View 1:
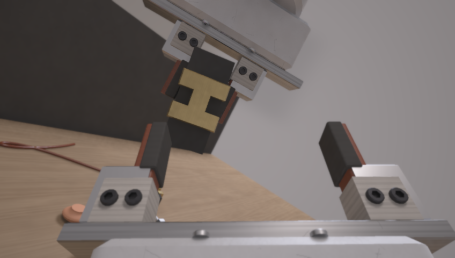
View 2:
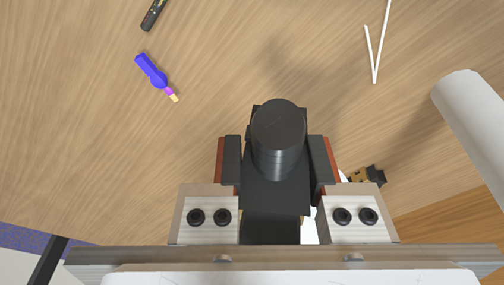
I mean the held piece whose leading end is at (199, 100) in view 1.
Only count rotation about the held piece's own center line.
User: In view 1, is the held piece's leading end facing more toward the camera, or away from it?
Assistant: toward
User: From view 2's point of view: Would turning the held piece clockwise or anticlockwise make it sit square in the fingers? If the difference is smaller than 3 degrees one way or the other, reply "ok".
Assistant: anticlockwise
